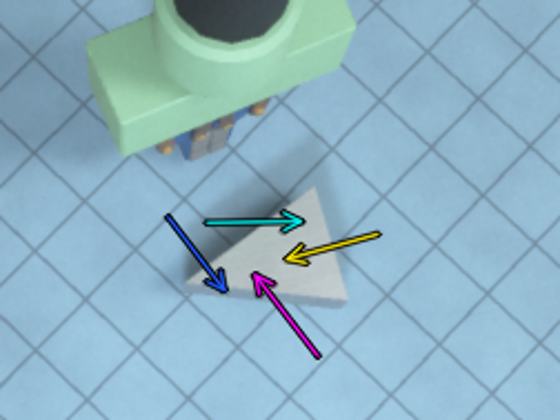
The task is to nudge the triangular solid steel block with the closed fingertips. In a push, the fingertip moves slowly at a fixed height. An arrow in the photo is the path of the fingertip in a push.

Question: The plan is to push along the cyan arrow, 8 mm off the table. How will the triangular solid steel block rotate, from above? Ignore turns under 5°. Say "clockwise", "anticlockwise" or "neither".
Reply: clockwise
